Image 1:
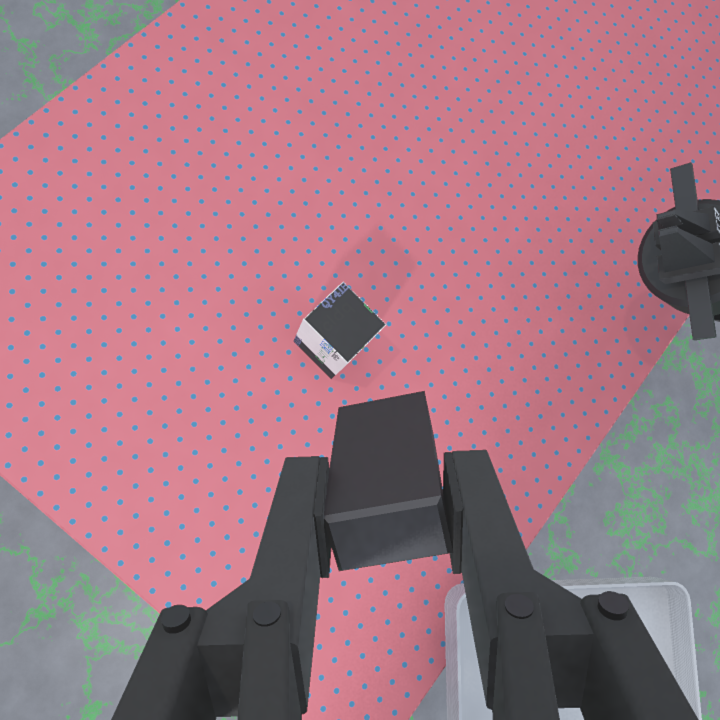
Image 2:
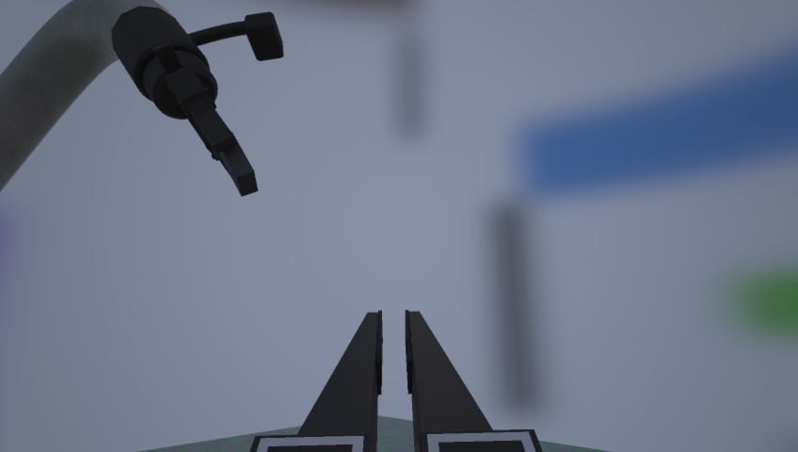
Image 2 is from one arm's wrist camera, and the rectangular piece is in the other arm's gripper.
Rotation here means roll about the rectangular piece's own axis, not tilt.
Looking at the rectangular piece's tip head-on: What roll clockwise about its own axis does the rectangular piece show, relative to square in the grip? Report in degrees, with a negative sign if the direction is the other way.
+10
